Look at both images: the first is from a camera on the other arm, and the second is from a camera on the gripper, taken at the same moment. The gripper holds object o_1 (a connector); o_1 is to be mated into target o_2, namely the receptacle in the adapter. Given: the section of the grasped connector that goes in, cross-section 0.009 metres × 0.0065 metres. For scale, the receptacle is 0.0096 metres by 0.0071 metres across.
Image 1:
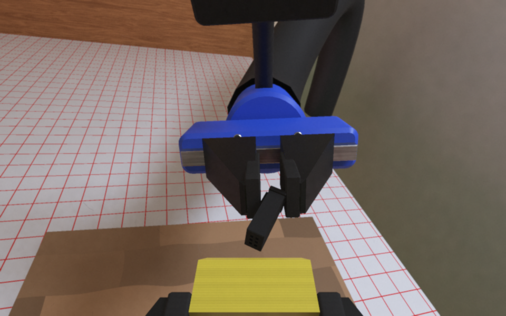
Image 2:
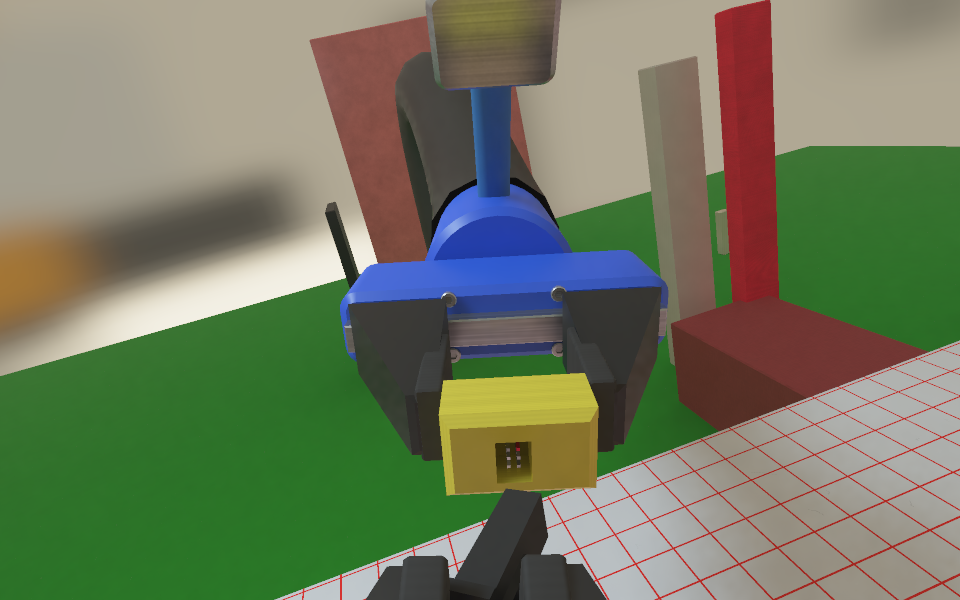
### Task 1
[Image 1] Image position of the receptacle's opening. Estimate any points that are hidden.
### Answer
[258, 274]
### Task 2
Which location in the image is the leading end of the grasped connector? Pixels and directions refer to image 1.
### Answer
[253, 241]
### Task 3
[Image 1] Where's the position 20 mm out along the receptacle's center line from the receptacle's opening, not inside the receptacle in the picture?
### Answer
[258, 223]
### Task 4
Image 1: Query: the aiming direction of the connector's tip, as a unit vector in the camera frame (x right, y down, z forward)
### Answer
[-0.41, 0.55, -0.73]
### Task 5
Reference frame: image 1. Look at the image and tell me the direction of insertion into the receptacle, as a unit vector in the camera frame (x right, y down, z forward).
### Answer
[0.00, 0.60, -0.80]
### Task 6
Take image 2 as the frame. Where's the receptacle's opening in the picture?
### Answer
[514, 462]
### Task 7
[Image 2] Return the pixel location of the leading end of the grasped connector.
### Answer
[527, 511]
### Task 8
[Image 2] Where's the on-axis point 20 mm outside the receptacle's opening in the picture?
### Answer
[521, 540]
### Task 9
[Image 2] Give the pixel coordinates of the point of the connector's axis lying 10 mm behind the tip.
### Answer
[507, 553]
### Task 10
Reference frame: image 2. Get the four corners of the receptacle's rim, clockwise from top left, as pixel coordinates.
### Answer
[494, 443], [531, 441], [532, 481], [497, 483]
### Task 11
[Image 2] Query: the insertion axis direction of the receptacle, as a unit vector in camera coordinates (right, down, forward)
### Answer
[-0.01, -0.35, 0.94]
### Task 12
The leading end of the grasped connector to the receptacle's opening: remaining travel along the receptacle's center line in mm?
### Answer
12.7 mm
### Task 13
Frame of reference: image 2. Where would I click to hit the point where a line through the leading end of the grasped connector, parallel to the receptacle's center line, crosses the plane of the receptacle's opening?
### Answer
[522, 465]
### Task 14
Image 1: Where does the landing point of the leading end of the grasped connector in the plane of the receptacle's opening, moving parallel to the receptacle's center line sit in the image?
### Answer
[253, 275]
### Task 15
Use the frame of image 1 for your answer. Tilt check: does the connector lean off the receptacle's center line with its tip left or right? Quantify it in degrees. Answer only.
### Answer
24° left
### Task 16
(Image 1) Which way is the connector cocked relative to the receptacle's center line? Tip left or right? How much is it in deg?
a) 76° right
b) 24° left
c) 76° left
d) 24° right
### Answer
b
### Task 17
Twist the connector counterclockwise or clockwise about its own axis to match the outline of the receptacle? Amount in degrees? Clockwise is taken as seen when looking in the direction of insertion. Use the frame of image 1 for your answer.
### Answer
7° clockwise
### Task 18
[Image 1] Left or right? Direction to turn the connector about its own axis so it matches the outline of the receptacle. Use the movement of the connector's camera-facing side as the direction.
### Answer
left
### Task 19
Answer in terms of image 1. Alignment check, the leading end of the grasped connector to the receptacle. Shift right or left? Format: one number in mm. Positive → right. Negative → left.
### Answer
+1.6
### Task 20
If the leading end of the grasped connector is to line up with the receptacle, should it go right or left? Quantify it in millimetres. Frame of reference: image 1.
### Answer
1.6 mm right
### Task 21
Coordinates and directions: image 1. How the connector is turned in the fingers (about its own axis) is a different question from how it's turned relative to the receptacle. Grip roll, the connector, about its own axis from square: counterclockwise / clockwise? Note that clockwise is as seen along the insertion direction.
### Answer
counterclockwise
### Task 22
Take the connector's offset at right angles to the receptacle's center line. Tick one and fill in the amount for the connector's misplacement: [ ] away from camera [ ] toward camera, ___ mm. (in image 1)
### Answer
Away from camera, 0.6 mm
